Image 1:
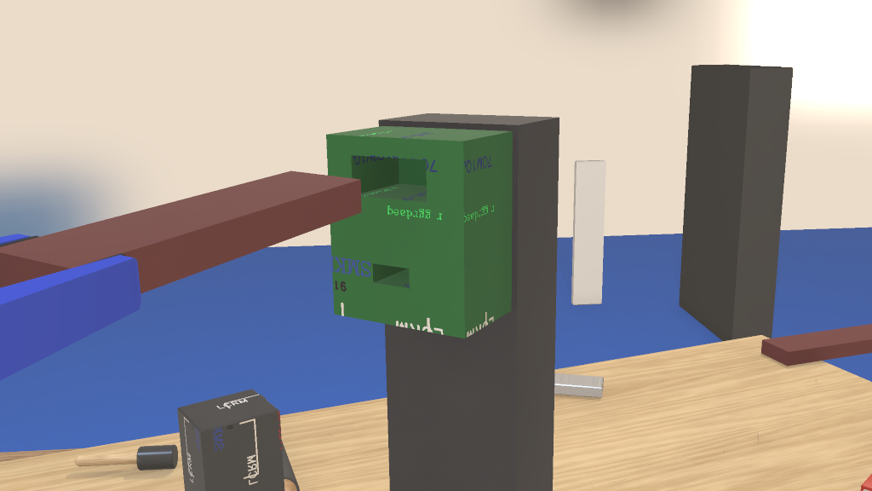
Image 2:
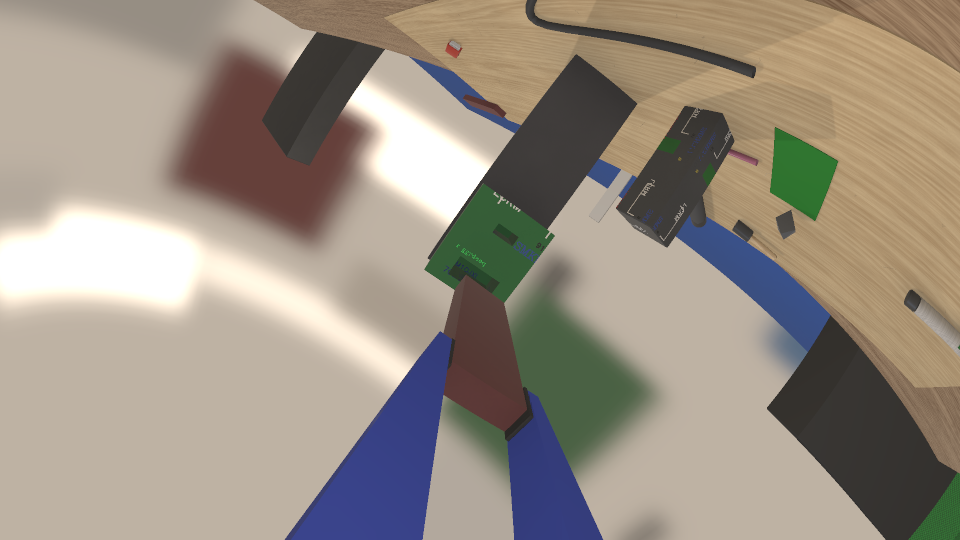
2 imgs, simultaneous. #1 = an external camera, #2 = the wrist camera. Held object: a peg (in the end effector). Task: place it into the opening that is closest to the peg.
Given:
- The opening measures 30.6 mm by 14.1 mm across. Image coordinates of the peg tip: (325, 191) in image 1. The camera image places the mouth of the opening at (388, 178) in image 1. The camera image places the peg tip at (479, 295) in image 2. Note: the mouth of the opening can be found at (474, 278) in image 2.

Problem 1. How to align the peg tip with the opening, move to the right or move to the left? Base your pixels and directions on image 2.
left
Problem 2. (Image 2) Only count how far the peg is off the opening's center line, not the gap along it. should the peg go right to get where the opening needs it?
no
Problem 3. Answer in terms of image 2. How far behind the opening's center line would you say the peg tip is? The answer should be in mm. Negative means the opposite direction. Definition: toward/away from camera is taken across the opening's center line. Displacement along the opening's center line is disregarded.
1.9
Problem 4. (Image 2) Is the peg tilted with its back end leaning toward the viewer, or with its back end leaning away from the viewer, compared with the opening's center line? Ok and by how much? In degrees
3° toward
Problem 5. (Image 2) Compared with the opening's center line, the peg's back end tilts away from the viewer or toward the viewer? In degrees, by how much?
3° toward
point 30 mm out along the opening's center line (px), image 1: (333, 191)
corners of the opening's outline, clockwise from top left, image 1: (351, 155), (426, 160), (426, 202), (352, 195)
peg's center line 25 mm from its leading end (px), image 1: (273, 207)
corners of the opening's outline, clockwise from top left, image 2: (460, 255), (499, 282), (487, 299), (448, 273)
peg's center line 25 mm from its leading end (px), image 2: (479, 310)
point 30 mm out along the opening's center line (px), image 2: (473, 293)
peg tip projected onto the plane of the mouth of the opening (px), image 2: (479, 281)
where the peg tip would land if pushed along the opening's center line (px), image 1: (378, 178)
